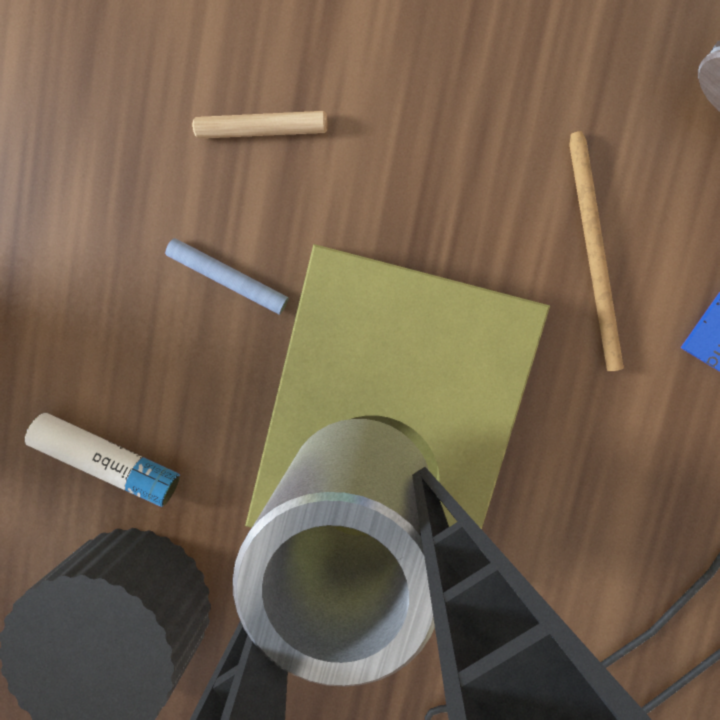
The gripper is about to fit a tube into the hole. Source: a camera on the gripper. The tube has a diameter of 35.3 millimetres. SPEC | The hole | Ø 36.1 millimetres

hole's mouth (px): (372, 480)
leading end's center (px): (359, 488)
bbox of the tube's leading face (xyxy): [289, 419, 431, 555]
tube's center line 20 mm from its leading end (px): (351, 522)
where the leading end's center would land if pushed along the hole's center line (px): (364, 468)

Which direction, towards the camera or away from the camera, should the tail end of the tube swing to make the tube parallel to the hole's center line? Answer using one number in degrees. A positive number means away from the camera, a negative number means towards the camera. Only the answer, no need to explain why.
-1.2

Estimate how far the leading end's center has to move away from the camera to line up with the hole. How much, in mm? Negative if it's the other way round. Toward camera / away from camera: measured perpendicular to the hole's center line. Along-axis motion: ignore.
2.8

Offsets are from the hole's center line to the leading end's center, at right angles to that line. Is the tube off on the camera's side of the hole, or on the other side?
the camera's side
